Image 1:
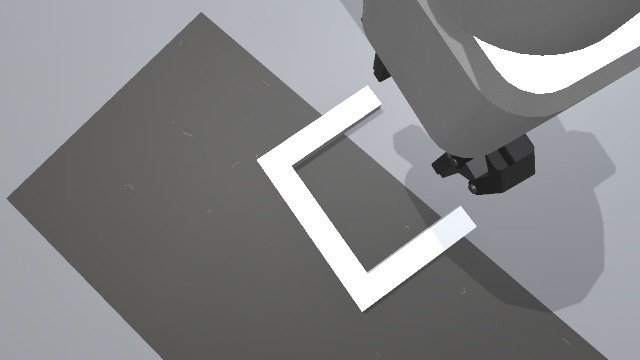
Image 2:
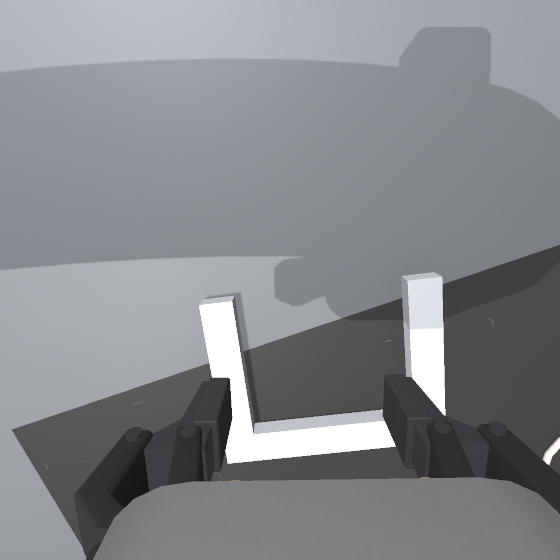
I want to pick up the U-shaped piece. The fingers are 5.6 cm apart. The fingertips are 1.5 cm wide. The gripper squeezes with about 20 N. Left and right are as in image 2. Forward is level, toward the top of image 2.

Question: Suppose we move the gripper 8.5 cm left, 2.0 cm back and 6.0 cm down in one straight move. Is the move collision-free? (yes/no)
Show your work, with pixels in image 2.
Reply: Path of the gripper's tip: [307, 397] to [141, 370]
Height above the table: 9.4 cm to 3.4 cm
Nothing is in the way.
Answer: yes

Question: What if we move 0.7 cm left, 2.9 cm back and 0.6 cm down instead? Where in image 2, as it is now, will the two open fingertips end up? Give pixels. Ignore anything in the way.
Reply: [217, 454] and [356, 451]

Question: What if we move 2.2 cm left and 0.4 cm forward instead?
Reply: [171, 389] and [323, 387]

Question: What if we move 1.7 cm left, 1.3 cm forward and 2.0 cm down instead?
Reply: [195, 344] and [330, 342]

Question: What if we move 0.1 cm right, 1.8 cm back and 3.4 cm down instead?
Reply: [244, 393] and [363, 391]
